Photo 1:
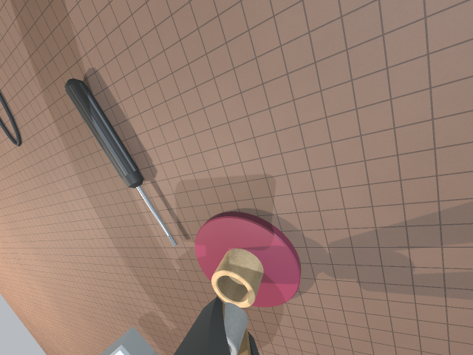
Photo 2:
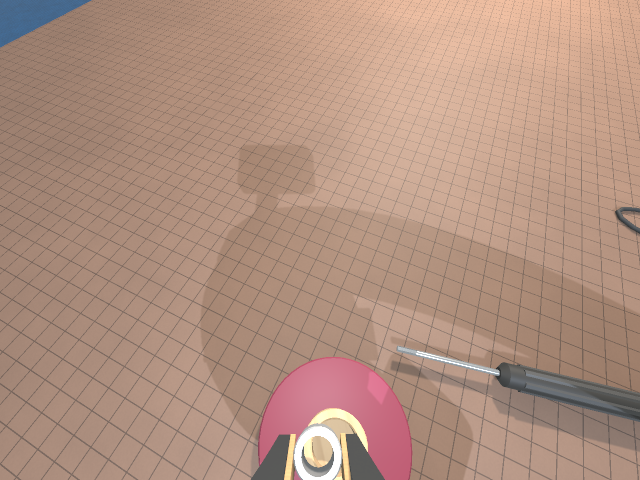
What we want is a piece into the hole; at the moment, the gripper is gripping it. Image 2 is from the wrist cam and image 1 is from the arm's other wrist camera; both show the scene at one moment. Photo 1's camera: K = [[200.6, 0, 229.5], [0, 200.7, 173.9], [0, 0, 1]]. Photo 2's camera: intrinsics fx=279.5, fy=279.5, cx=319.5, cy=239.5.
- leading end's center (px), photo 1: (233, 314)
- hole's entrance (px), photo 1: (232, 290)
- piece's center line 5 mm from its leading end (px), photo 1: (229, 323)
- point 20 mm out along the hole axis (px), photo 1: (216, 325)
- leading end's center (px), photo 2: (318, 448)
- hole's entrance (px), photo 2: (335, 447)
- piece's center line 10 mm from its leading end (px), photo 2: (317, 453)
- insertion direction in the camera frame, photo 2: [0.01, 0.50, 0.87]
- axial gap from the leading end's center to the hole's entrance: 8.9 mm
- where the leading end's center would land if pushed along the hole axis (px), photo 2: (318, 445)
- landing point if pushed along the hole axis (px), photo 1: (239, 299)
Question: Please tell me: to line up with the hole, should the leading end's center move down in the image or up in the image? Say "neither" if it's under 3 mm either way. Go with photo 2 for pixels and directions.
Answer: neither
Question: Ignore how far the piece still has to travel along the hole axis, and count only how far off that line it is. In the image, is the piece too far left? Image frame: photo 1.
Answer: No
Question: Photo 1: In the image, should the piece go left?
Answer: Yes
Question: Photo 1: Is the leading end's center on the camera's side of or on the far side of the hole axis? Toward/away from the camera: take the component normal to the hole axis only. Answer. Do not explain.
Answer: far side
